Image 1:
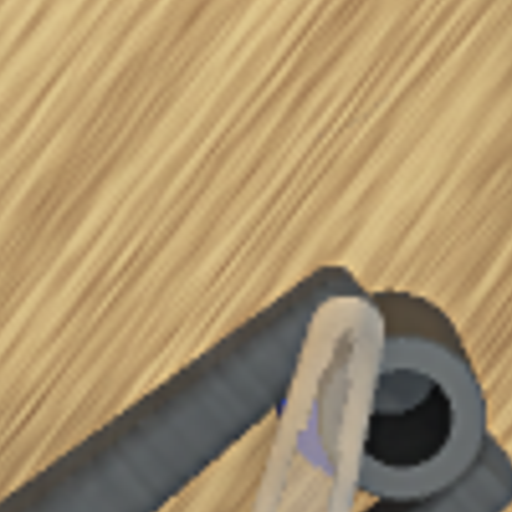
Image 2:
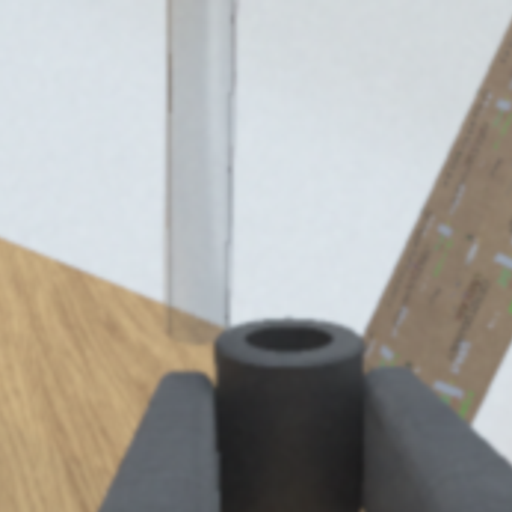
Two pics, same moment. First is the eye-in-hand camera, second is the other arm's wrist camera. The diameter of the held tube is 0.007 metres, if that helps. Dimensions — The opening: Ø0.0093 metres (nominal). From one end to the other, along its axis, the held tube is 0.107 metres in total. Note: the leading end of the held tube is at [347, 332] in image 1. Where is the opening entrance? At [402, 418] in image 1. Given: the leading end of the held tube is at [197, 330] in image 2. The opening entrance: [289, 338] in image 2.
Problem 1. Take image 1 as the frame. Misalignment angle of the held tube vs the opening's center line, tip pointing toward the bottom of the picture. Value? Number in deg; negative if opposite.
-6.2

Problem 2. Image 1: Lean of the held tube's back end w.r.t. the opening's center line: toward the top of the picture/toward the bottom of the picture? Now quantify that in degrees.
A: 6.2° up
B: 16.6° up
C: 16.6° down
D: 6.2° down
D

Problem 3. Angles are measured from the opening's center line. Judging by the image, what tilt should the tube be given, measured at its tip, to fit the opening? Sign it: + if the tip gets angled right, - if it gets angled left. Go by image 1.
-4.5°

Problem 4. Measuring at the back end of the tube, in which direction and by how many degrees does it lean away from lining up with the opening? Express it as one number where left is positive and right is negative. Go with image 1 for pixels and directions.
+4.5°

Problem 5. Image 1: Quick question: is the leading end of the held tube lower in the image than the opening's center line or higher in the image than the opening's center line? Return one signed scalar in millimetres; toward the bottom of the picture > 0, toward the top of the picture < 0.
-8.1

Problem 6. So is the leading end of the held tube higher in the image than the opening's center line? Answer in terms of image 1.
Yes
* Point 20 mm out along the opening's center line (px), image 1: [411, 459]
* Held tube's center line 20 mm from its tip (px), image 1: [332, 390]
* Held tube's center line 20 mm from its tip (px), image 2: [199, 147]
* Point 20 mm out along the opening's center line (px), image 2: [288, 147]
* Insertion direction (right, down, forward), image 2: [0.01, 0.97, 0.26]
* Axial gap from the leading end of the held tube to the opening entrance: 0.6 mm
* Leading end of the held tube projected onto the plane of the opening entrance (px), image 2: [197, 336]
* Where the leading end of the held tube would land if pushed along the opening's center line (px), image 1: [347, 331]
